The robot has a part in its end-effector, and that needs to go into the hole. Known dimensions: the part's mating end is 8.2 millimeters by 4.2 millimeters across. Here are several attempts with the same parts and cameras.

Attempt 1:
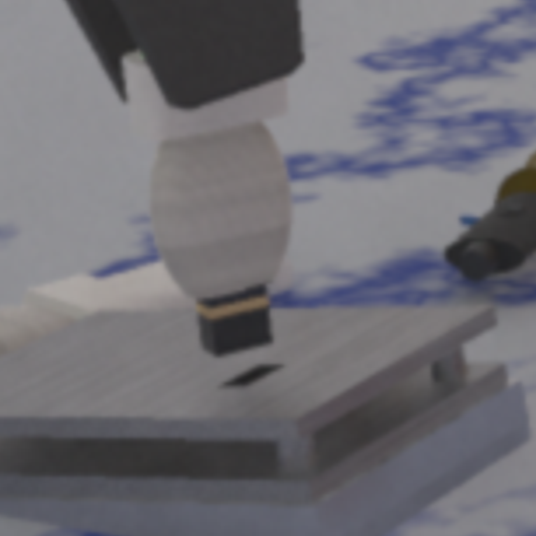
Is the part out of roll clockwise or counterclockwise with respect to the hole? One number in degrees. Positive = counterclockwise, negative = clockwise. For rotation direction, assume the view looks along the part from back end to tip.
-28
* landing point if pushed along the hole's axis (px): [244, 379]

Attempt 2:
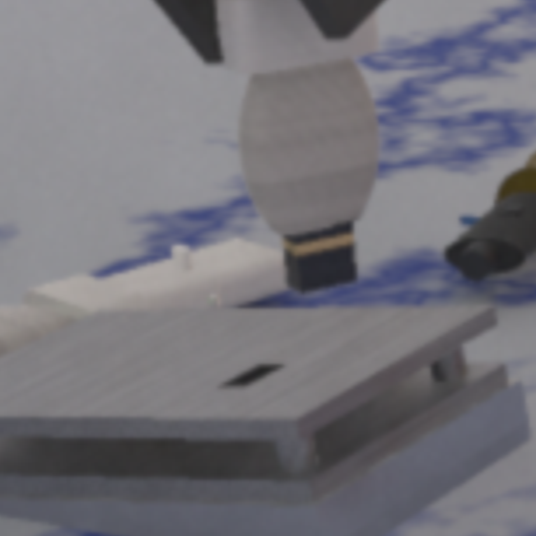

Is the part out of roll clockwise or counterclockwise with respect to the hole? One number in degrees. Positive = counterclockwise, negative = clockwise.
-29
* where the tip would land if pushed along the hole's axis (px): [338, 361]

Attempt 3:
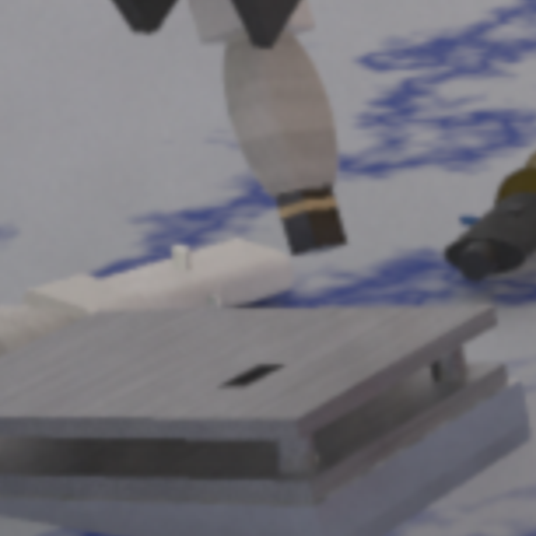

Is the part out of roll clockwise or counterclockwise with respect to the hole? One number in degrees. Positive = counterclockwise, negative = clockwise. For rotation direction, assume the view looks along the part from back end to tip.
7
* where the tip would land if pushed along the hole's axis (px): [336, 330]

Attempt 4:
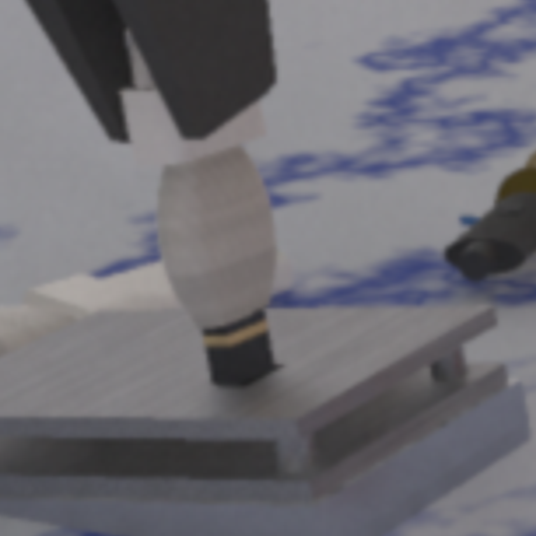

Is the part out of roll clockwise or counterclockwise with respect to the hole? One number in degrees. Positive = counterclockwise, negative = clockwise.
0
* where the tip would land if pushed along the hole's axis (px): [244, 379]

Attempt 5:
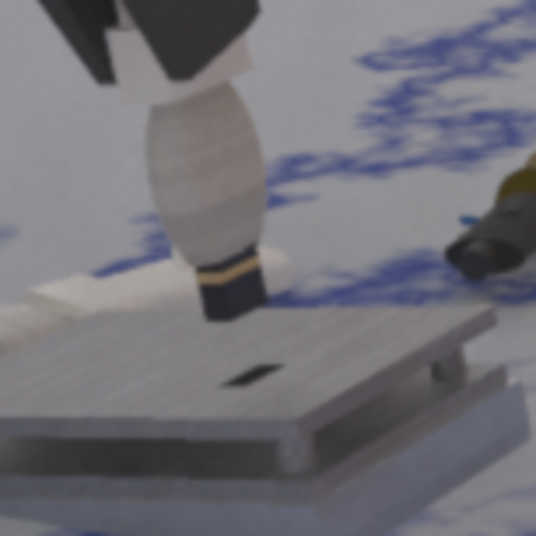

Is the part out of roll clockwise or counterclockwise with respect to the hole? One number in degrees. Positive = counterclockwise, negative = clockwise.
0
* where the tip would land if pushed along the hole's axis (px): [251, 376]

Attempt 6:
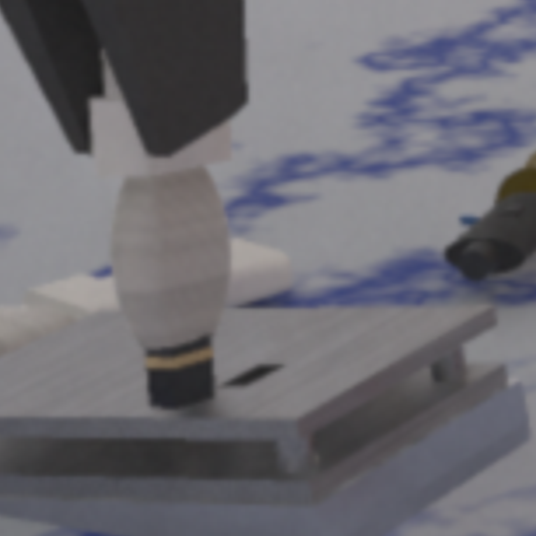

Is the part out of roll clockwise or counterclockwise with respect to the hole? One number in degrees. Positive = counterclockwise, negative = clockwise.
0
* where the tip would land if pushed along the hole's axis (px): [184, 409]

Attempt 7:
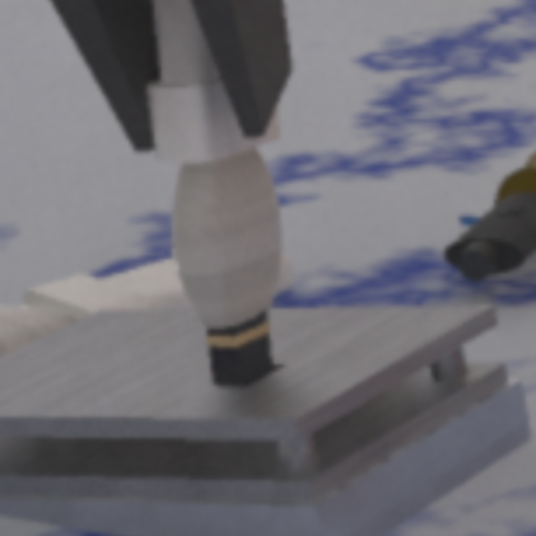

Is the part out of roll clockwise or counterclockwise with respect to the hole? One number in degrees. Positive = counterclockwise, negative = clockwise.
5
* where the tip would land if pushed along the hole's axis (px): [244, 383]

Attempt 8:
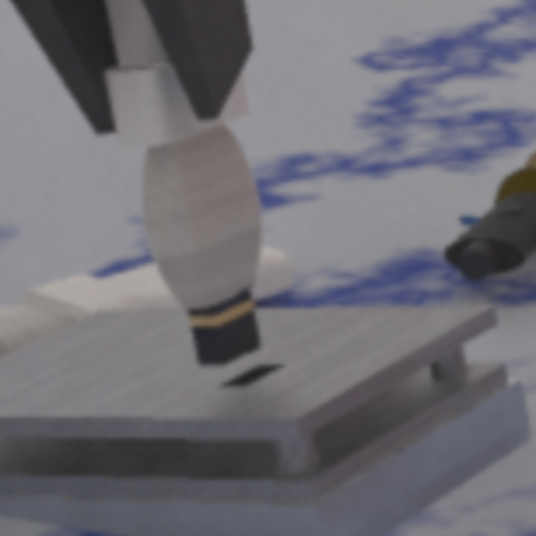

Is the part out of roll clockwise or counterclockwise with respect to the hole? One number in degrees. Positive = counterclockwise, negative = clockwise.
1
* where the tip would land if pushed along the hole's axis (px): [236, 384]
